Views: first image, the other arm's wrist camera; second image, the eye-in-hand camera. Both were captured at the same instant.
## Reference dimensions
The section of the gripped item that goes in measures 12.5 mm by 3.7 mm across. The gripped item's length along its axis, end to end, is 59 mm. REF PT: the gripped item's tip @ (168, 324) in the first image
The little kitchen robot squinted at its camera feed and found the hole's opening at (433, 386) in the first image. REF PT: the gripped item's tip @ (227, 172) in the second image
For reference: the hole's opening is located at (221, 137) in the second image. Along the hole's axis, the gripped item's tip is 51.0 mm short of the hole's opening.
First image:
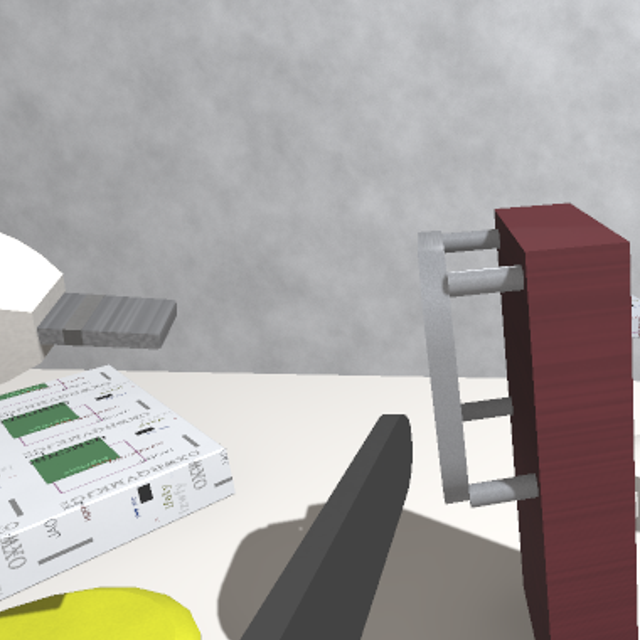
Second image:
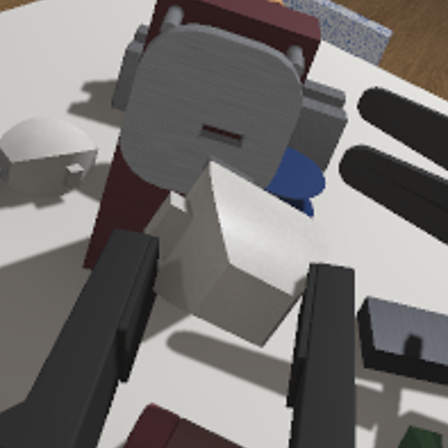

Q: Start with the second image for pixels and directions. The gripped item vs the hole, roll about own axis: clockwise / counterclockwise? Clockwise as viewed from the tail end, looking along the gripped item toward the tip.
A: clockwise
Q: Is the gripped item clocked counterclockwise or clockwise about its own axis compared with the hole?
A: clockwise
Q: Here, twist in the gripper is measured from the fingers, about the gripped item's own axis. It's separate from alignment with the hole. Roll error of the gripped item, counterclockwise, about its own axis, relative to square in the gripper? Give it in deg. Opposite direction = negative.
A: -25.7
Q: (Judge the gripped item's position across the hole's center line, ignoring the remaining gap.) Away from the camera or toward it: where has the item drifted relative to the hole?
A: Toward it
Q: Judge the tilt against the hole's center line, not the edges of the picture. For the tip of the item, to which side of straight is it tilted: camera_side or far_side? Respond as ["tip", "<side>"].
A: ["tip", "far_side"]
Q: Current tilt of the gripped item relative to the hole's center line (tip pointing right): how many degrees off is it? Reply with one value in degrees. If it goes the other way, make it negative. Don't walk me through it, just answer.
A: -5.7
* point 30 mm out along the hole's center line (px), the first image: (294, 405)
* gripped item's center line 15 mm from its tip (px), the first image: (82, 319)
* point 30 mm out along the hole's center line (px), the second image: (213, 190)
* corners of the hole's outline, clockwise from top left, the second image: (203, 125), (244, 137), (239, 148), (199, 137)
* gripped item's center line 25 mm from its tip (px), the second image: (233, 217)
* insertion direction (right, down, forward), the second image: [-0.06, -0.50, 0.87]
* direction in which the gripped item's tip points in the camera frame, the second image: [-0.20, -0.33, 0.92]
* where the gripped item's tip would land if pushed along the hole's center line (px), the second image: (240, 81)
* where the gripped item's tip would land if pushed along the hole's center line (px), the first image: (423, 297)
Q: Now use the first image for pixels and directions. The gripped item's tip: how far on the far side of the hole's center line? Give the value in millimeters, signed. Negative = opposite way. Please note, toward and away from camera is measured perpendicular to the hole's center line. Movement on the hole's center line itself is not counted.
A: -7
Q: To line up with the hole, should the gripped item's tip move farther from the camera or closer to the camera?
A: farther
